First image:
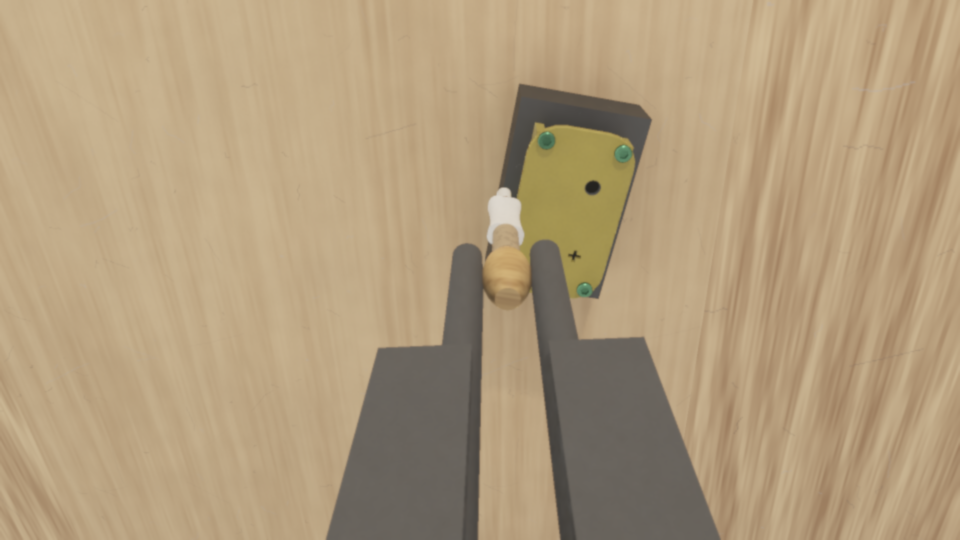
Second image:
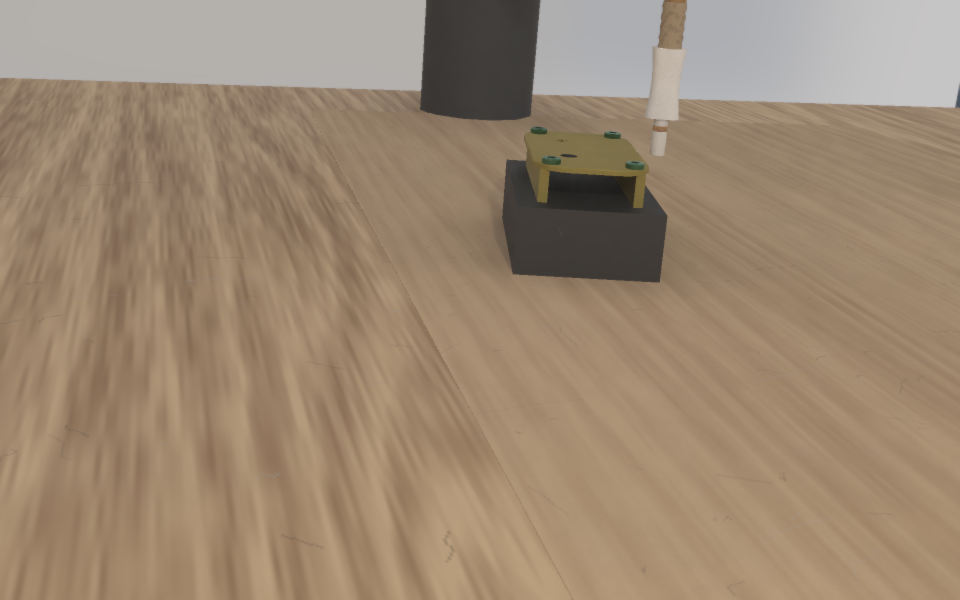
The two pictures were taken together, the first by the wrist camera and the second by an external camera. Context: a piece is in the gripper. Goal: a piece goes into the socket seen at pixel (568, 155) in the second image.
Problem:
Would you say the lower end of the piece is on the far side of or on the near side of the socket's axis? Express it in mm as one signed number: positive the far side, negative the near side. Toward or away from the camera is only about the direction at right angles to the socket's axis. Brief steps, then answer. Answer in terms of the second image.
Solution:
The second image: leading end at (656, 154), socket at (568, 155)
The first image: leading end at (504, 194), socket at (592, 187)
Let g be the gap along the axis, d the offset away from the second image's camera, and s the offset to the right in the second image
s ≈ 28.3 mm
In the second image it looks 2.8 mm out along the axis: 0.98 g + 0.19 d - 0.01 s = 2.8
In the first image it looks -28.7 mm across the axis (right is positive): -0.68 d - 0.73 s = -28.7
Solving: g = 0.9 mm, d = 11.8 mm
Final answer: +11.8
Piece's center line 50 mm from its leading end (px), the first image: (506, 258)
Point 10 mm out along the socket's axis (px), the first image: (596, 198)
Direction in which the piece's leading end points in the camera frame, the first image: [0.02, -0.46, 0.89]
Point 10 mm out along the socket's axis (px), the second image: (571, 124)
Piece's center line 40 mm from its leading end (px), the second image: (671, 30)
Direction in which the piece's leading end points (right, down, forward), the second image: [-0.07, 0.95, 0.31]
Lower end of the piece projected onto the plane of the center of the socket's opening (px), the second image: (656, 157)
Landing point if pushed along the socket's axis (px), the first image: (503, 193)
